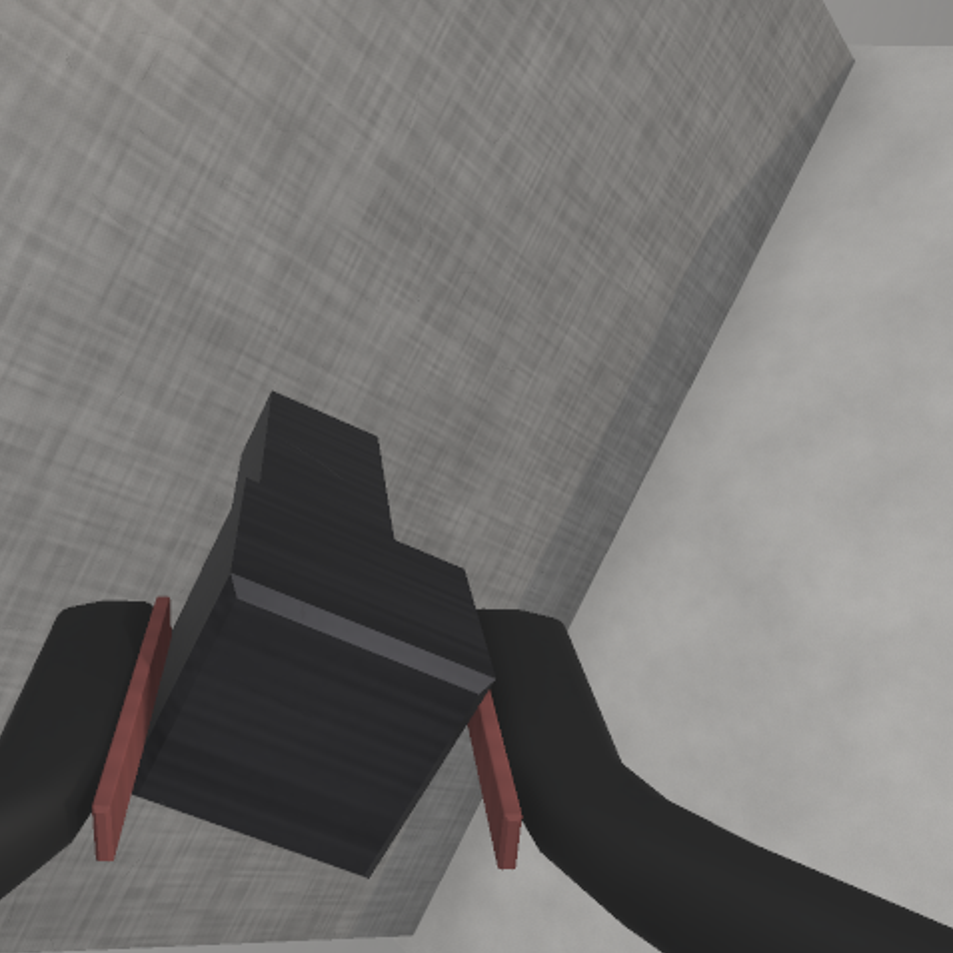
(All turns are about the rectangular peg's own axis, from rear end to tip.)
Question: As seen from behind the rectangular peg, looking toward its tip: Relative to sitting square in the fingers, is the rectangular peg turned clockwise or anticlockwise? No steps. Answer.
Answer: Clockwise
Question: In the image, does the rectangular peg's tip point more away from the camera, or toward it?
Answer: Away
